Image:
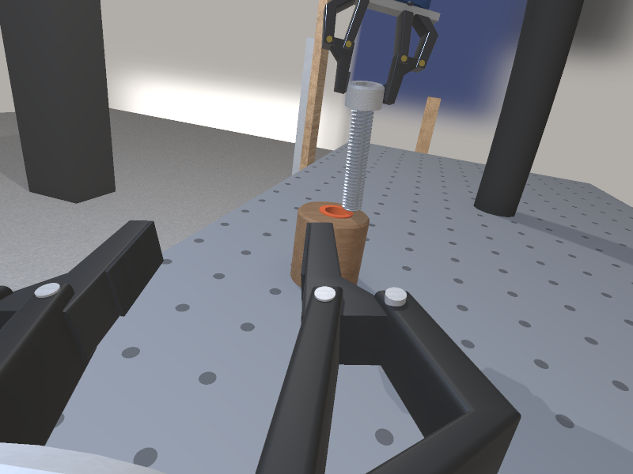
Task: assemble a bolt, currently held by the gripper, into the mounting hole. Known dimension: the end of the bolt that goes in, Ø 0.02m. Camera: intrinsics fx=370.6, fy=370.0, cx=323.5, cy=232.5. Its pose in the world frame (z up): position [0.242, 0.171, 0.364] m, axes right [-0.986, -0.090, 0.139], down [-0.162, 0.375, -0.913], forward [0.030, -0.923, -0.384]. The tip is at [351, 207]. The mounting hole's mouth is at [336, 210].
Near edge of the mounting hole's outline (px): [335, 214]
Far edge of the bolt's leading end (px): [352, 202]
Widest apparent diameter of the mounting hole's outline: 23 px
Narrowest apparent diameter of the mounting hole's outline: 7 px
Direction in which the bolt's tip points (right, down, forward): [-0.06, 0.85, 0.53]
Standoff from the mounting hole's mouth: 2 mm
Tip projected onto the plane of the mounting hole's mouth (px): [351, 208]
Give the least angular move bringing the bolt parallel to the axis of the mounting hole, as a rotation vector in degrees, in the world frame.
[9, -4, 0]
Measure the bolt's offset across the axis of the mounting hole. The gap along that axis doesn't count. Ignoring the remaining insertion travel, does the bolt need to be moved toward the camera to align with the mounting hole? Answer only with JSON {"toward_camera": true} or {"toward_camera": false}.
{"toward_camera": true}
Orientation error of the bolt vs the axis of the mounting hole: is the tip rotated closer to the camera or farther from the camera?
Farther
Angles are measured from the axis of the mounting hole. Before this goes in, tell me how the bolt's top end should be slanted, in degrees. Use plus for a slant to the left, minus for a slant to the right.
-3°
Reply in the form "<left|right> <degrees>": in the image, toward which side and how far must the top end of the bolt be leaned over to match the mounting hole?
right 3
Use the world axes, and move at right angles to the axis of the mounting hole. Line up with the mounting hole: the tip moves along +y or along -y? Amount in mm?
Can't tell exactly from this view: probably between 3 mm +y and 16 mm +y. I'd look again from closer, or from another side.
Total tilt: 10°
